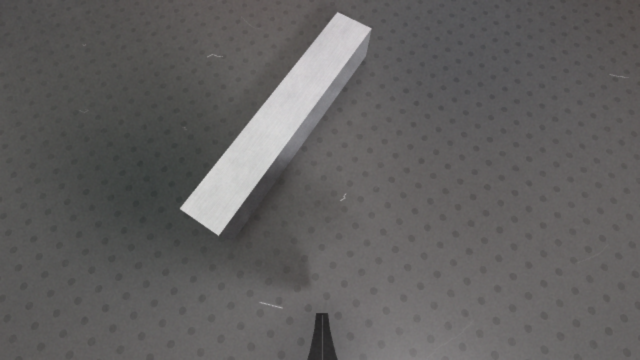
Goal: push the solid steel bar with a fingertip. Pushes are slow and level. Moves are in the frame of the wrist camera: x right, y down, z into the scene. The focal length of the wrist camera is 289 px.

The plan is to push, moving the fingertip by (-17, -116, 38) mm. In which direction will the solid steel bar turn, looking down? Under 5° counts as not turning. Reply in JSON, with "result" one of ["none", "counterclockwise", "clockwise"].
{"result": "none"}

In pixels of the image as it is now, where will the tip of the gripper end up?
(294, 108)
